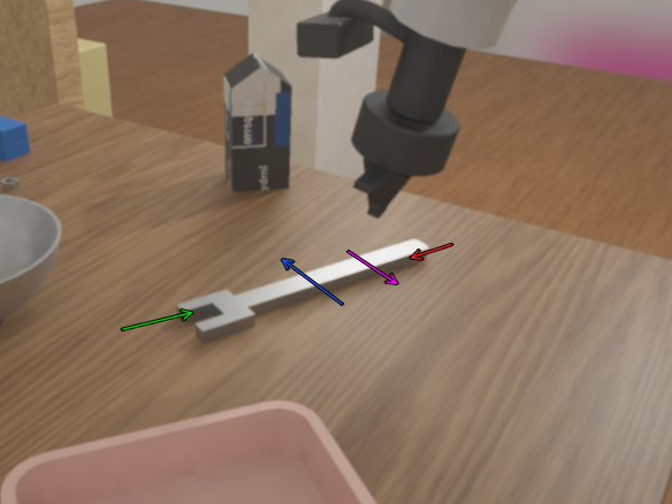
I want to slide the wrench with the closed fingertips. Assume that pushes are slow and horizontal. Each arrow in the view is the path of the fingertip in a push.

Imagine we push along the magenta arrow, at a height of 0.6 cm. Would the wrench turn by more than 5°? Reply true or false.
true
